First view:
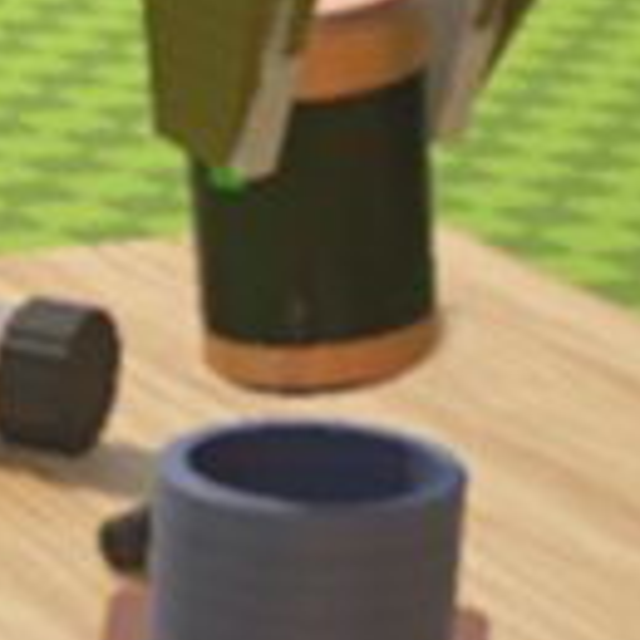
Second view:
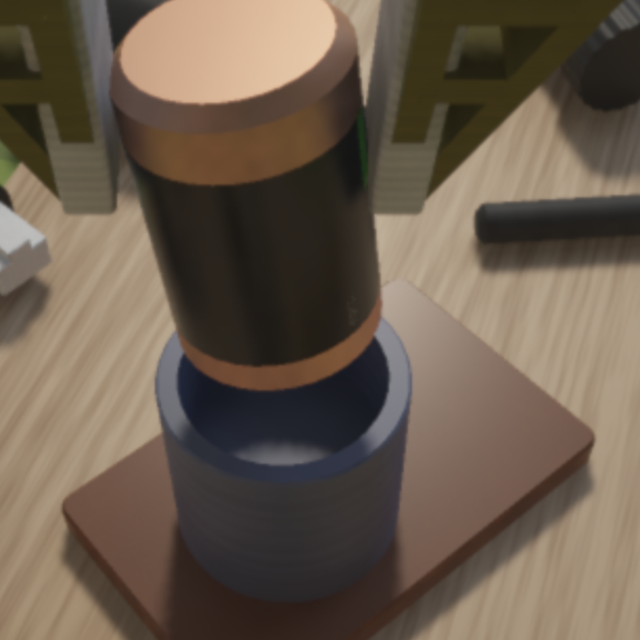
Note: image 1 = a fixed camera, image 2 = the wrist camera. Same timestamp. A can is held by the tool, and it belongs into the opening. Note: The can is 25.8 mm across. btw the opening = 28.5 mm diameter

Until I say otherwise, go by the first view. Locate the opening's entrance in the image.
[312, 462]
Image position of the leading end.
[321, 364]
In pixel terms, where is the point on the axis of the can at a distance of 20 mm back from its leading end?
[310, 184]
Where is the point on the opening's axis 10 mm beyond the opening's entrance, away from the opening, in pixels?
[318, 374]
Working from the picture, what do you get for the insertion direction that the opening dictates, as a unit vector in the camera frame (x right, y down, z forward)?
[-0.02, 0.90, 0.44]
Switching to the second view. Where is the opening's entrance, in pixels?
[282, 375]
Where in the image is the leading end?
[280, 322]
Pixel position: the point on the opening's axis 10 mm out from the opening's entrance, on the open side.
[280, 326]
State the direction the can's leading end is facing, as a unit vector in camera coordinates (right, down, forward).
[0.16, 0.67, 0.72]
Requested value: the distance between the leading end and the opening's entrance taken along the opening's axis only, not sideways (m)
0.011
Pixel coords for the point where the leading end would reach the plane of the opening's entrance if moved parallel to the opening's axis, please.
[282, 377]
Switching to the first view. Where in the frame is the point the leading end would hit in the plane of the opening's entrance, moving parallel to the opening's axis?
[314, 463]
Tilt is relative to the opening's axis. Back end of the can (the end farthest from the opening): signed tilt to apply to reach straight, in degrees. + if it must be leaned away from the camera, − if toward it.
2°
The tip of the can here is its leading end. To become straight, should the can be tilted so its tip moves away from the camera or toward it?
It should be tilted so its tip moves toward the camera.
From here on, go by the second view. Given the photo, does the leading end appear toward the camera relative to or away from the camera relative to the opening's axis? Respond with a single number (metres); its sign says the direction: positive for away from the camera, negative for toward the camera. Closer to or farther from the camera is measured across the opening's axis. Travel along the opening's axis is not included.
0.000
